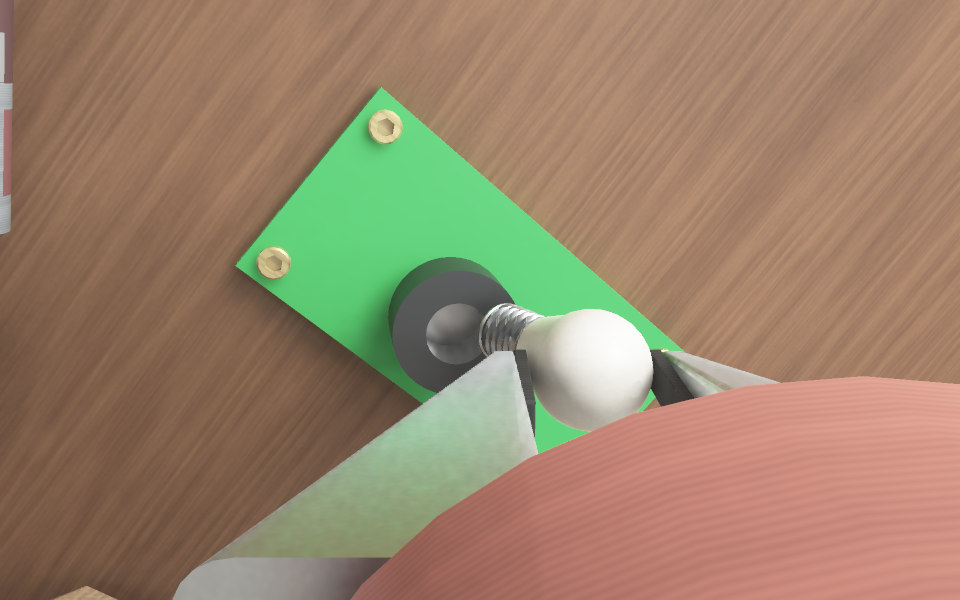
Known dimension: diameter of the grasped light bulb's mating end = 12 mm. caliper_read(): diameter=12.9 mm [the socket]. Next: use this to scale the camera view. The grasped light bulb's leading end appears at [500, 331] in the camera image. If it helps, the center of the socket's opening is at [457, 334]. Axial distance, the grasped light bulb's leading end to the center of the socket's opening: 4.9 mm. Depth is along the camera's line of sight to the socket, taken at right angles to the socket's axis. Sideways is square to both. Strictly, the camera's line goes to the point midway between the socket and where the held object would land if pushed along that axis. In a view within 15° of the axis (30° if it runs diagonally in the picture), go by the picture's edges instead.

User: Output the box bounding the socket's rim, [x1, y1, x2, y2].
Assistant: [426, 303, 488, 364]
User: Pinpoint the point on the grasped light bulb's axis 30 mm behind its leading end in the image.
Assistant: [610, 378]
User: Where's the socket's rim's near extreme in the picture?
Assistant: [442, 308]
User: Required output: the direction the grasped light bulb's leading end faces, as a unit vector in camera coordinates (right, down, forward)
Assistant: [-0.60, -0.24, 0.76]
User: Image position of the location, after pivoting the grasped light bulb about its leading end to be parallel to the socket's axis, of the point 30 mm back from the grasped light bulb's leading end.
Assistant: [536, 386]
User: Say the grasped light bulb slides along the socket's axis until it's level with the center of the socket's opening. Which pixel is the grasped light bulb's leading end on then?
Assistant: [495, 323]
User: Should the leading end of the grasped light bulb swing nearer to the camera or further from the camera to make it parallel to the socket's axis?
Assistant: further
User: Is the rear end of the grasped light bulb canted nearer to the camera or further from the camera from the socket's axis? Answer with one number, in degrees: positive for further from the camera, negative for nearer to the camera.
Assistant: 15.1
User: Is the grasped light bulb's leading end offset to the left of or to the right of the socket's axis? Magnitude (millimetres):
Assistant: right, 7.7 mm
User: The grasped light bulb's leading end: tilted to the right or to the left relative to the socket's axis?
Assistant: left
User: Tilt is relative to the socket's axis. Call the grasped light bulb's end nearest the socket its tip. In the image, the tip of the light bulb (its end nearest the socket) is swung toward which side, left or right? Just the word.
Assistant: left
